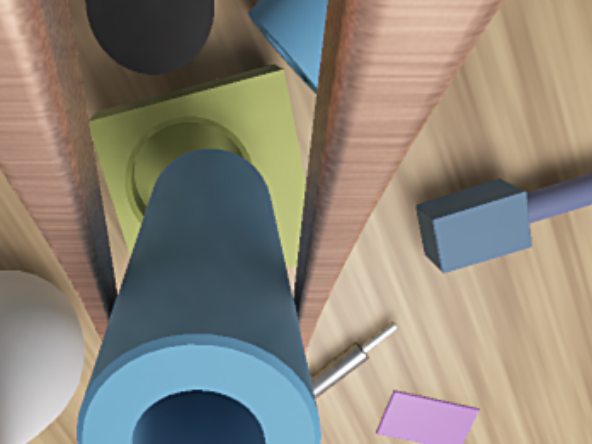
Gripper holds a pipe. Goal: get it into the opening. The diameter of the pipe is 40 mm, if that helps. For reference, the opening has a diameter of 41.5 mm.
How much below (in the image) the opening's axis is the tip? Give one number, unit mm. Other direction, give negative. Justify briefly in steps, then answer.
Tip at x=210, y=210, opening at x=190, y=184
Gap along the axis ≈ 20.3 mm
Pushed straight in, it lands at x=209, y=195
Its miss has a component of 11.5 px toward the bottom of the picture
Scale that way ≈ 2.84 px/mm
Offset = 11.5 / 2.84 = 4.0 mm
Answer: +4.0

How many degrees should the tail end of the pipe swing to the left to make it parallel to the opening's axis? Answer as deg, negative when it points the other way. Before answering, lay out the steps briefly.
Tip at x=210, y=210
50 mm back along its center line: x=207, y=268
If it were straight, that would be at x=216, y=260
The difference has a component of 8.9 px to the left
At about 3.83 px/mm, that's 8.9 / 3.83 = 2.3 mm
Its tail end leans asin(2.3 / 50) = 3° that way, so its tip points to the right
Answer: -3

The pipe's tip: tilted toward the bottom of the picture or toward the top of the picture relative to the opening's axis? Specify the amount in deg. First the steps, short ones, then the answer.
Tip at x=210, y=210
50 mm back along its center line: x=207, y=268
If it were straight, that would be at x=216, y=260
The difference has a component of 7.8 px toward the bottom of the picture
At about 3.65 px/mm, that's 7.8 / 3.65 = 2.1 mm
Its tail end leans asin(2.1 / 50) = 2° that way, so its tip points toward the top of the picture
Answer: 2° up

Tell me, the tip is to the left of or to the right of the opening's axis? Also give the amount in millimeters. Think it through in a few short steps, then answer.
Tip at x=210, y=210, opening at x=190, y=184
Gap along the axis ≈ 20.3 mm
Pushed straight in, it lands at x=209, y=195
Its miss has a component of 18.5 px to the right
Scale that way ≈ 2.85 px/mm
Offset = 18.5 / 2.85 = 6.5 mm
Answer: 6.5 mm right
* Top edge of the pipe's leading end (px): x=210, y=148
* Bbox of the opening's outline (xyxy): [131, 123, 249, 241]
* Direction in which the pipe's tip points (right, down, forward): [0.00, -0.47, 0.88]
